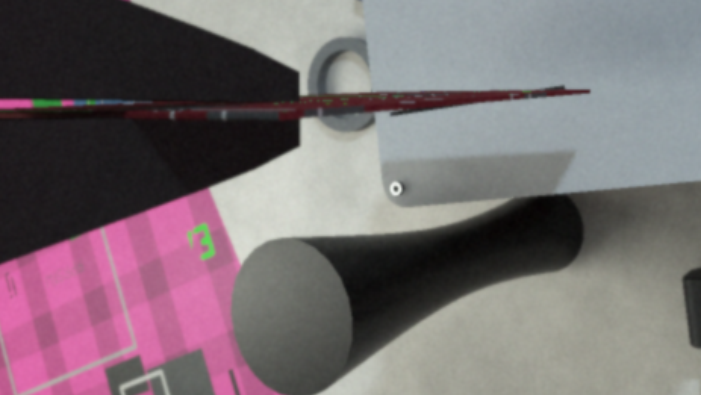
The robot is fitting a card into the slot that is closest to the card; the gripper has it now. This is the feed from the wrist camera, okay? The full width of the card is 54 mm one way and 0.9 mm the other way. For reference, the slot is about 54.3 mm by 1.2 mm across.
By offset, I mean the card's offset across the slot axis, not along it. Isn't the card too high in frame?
Yes

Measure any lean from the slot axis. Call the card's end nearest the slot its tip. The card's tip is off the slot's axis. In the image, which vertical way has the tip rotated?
Up

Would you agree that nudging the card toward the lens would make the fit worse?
Yes

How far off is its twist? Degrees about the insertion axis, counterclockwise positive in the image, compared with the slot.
-7

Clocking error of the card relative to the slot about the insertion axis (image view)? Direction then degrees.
CW 7 deg

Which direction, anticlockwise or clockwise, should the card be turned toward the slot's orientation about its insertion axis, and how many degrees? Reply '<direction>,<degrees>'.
anticlockwise,7

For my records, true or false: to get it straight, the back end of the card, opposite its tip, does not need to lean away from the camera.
False
